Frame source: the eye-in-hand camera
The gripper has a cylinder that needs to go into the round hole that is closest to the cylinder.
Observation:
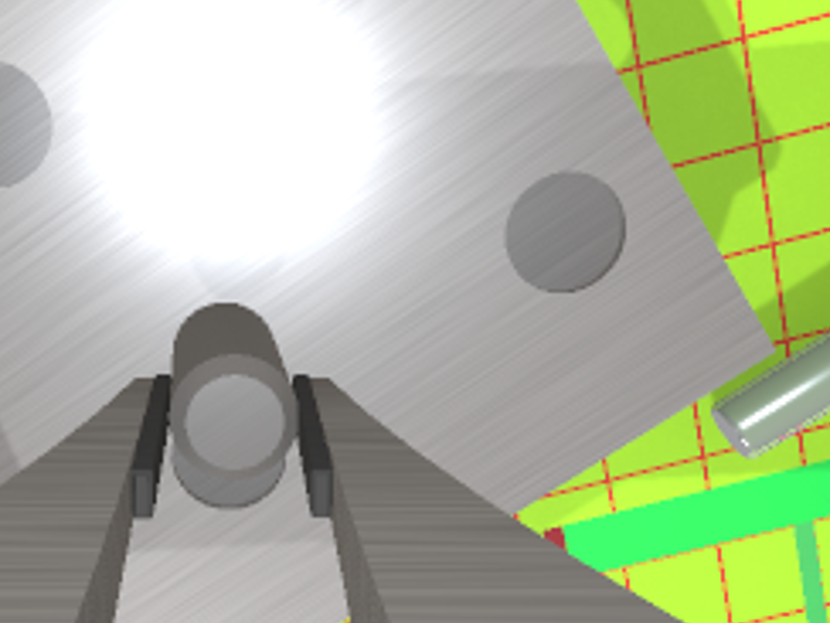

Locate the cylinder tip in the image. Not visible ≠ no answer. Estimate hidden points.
(224, 350)
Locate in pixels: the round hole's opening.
(229, 455)
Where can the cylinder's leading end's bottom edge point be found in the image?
(224, 387)
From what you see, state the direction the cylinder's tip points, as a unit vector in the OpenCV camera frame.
[-0.04, -0.26, 0.96]
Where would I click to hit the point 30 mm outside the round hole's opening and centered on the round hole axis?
(228, 521)
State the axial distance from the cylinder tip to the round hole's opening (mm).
7.6 mm
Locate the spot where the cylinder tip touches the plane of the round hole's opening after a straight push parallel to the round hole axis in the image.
(224, 340)
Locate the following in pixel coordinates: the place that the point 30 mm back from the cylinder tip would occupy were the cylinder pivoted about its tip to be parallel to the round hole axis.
(222, 399)
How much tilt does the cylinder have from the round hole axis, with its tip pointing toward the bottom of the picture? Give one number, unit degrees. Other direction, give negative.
-0.8
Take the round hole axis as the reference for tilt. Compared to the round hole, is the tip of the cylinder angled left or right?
Left.
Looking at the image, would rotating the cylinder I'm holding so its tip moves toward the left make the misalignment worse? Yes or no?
Yes
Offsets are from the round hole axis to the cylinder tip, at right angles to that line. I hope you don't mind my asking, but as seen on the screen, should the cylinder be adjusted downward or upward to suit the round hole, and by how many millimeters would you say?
Downward, 19.2 mm
